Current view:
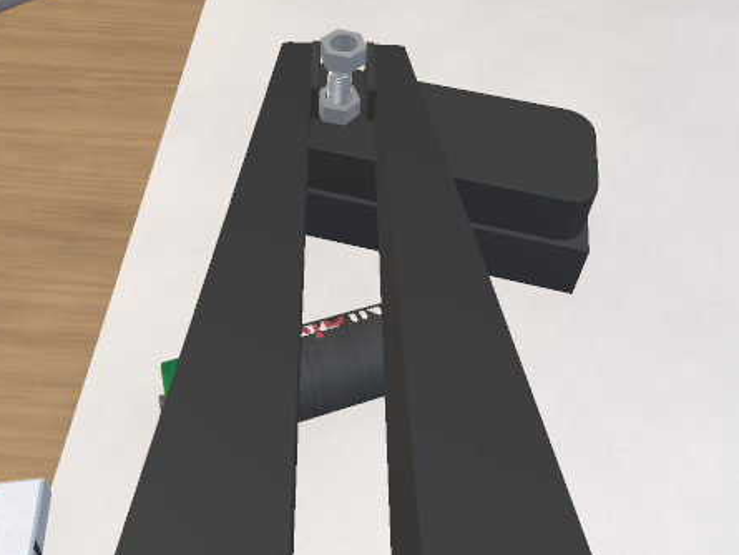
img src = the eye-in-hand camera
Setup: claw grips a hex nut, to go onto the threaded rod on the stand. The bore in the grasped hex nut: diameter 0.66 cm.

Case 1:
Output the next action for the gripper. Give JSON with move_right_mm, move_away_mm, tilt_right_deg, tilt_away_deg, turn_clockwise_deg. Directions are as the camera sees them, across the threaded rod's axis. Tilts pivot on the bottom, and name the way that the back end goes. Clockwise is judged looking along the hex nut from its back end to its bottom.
{"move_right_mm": -0.4, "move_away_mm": 3.1, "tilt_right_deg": 1, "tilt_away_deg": -1, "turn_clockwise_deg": 0}

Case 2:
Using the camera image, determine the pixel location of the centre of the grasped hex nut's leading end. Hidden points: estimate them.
(342, 60)

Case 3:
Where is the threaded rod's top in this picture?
(340, 69)

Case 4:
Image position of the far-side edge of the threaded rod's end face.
(341, 61)

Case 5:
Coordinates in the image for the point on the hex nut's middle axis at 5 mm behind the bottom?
(343, 43)

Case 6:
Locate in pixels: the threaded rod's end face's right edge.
(352, 69)

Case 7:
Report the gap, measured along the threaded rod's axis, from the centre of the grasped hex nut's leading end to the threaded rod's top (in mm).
5.5 mm

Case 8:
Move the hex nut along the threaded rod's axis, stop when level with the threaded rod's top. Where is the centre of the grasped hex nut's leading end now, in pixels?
(341, 77)
